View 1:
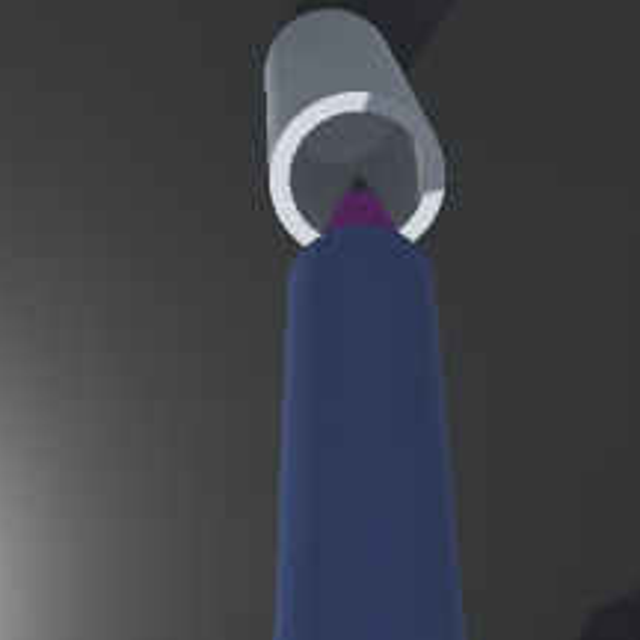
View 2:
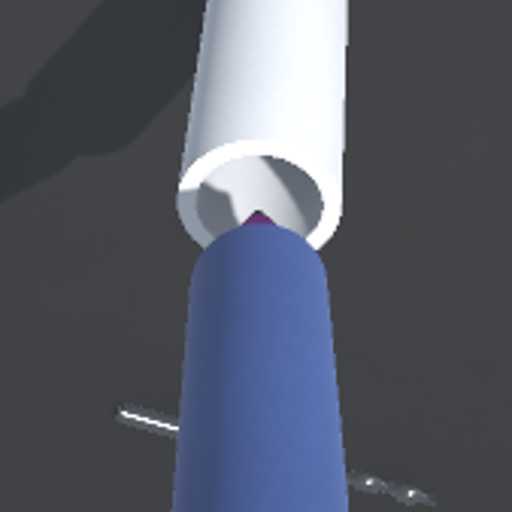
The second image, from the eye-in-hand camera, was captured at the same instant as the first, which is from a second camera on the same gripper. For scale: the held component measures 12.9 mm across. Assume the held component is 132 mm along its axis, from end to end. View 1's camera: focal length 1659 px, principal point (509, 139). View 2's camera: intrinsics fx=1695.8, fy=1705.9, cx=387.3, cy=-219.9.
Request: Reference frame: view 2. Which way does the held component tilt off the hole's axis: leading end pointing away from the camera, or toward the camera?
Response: Away
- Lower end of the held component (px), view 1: (359, 181)
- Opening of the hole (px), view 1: (358, 178)
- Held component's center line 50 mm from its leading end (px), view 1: (368, 565)
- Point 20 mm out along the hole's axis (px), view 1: (372, 230)
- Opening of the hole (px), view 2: (259, 204)
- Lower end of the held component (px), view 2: (258, 216)
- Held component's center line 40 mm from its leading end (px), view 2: (259, 419)
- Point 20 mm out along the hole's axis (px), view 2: (246, 353)
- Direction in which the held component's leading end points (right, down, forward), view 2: [-0.08, -0.16, 0.98]
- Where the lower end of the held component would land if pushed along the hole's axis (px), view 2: (259, 204)
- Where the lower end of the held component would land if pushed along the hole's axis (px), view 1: (358, 178)
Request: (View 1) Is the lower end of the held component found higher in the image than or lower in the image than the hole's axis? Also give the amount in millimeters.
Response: 0.0 mm
